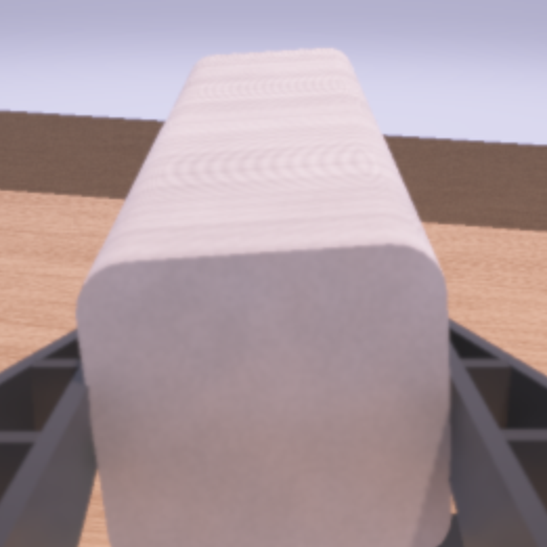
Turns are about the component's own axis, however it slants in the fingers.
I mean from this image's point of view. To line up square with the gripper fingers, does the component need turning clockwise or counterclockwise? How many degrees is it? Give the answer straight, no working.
4° clockwise
